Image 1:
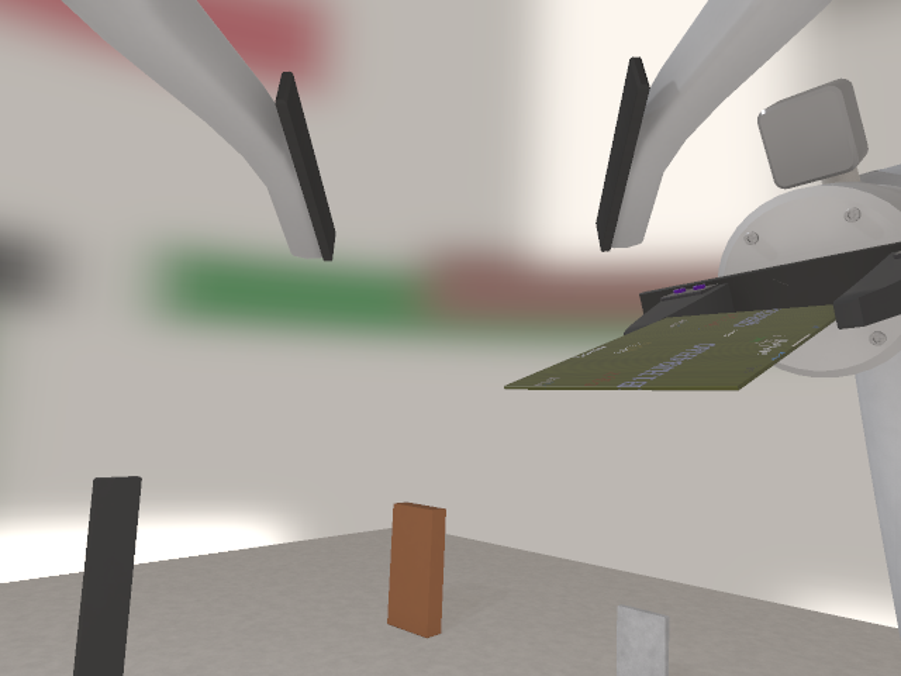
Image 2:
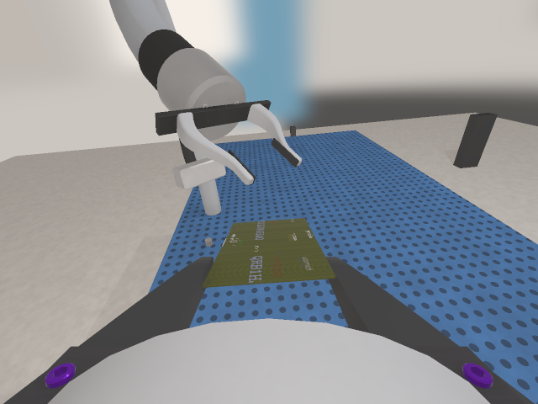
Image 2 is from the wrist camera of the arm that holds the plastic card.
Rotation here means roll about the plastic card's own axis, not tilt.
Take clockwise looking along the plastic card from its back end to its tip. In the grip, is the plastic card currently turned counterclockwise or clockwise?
counterclockwise
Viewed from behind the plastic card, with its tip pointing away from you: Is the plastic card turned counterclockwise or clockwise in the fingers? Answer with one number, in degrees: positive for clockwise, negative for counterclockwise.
-4
